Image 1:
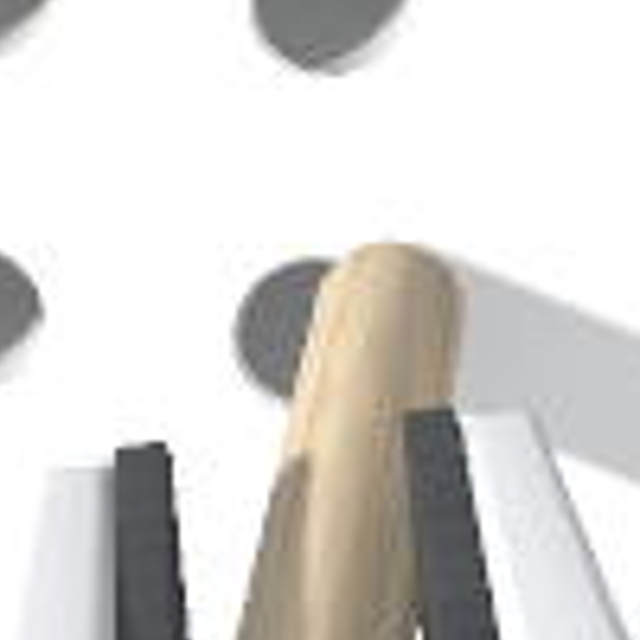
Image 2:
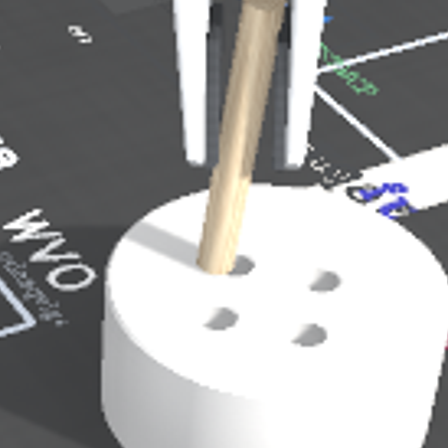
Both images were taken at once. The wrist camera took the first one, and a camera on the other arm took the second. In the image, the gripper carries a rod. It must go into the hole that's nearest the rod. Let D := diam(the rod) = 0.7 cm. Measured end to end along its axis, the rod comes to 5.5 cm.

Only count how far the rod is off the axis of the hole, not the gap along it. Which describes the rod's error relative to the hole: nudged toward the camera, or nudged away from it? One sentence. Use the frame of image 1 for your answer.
It's nudged toward the camera.

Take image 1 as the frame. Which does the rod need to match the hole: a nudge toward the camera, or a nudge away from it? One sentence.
It needs a nudge away from the camera.

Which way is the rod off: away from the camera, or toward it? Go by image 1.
toward

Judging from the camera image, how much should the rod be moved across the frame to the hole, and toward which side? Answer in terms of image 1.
3 mm toward the left

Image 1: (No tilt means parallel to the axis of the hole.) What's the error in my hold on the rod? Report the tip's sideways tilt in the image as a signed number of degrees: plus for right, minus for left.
4°
